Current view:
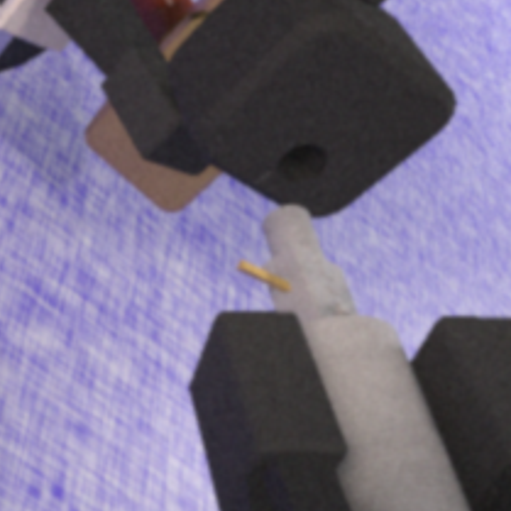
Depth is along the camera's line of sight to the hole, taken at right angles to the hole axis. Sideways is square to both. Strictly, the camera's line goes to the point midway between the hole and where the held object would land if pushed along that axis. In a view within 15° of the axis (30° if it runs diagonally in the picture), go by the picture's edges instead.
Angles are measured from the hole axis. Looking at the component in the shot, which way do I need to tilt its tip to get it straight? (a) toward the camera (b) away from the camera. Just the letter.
b

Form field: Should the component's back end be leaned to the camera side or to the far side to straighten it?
The back end should be leaned 7° to the camera side.

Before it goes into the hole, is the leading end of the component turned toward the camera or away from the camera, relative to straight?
toward

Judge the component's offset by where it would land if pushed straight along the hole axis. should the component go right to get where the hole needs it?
yes

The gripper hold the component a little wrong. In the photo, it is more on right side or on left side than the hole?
Left side

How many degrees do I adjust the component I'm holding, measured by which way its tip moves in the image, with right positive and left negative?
-4°

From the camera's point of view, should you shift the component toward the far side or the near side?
The far side
